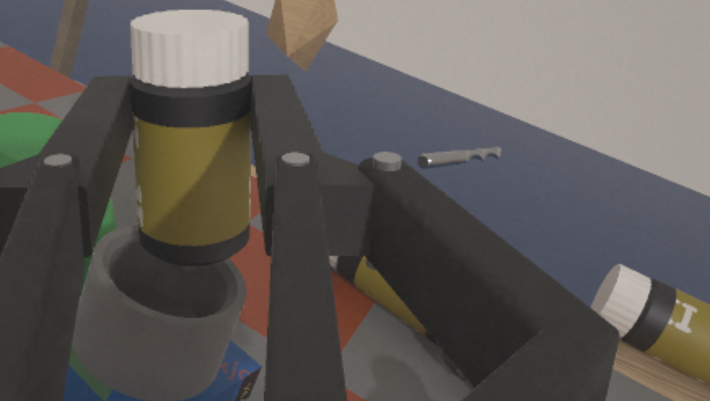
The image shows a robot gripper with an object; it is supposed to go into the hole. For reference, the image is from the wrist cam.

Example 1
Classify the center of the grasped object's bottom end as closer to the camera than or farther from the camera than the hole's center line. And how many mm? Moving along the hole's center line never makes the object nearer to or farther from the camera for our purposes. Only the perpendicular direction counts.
Farther, 9.3 mm

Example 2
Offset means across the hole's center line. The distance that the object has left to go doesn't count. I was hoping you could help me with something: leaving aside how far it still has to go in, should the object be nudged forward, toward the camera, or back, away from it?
forward

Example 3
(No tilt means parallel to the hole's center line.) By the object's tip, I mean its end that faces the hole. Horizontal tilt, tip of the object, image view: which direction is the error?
Right

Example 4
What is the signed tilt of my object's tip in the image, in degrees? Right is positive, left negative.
18°
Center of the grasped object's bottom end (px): [194, 240]
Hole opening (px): [171, 270]
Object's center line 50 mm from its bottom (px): [190, 57]
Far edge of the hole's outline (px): [182, 240]
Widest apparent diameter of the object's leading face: 95 px
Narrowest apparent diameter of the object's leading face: 48 px
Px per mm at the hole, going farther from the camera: 2.2
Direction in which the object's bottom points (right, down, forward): [0.01, 0.94, 0.34]
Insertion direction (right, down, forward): [-0.30, 0.89, 0.36]
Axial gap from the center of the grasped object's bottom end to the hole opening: 5.0 mm
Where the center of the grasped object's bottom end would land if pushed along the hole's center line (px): [189, 256]
